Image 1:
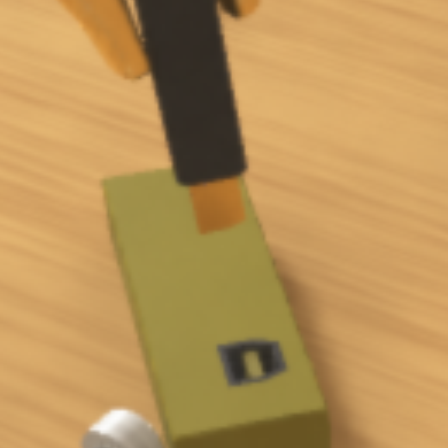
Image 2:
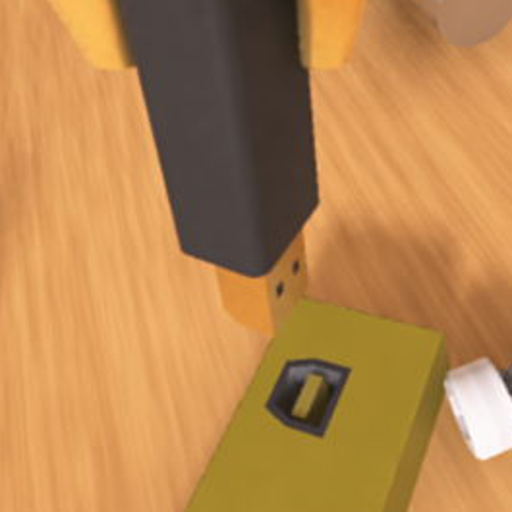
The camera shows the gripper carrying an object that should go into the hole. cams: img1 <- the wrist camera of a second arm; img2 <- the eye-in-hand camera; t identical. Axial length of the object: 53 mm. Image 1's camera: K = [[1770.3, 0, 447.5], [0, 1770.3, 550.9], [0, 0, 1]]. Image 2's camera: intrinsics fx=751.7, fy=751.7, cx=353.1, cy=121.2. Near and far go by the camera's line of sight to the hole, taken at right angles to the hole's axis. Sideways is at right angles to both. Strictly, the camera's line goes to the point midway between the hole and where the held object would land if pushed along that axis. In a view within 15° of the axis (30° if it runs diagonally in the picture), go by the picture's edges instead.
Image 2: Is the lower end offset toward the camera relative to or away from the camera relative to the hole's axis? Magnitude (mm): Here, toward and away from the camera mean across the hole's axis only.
3.6 mm toward

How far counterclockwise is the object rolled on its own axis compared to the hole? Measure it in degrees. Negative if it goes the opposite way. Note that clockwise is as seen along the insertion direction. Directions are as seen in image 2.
-3

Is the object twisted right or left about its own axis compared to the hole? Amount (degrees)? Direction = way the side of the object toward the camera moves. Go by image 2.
3° left

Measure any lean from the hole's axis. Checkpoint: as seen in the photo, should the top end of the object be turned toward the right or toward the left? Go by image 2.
left

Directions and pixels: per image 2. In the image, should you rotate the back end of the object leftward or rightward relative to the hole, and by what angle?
Leftward, 10°

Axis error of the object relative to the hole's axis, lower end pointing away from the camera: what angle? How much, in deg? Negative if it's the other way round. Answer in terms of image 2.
-2

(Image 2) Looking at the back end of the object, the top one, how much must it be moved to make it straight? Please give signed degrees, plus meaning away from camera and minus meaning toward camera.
-2°
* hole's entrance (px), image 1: [252, 360]
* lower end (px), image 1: [219, 212]
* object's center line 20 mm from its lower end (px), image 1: [197, 111]
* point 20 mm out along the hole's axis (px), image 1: [243, 260]
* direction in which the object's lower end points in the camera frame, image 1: [0.04, 0.55, 0.83]
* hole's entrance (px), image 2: [306, 392]
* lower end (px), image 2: [264, 301]
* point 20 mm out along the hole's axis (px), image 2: [270, 315]
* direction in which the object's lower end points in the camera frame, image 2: [0.03, 0.80, 0.60]
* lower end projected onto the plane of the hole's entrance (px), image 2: [315, 413]
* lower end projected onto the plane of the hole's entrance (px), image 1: [234, 354]
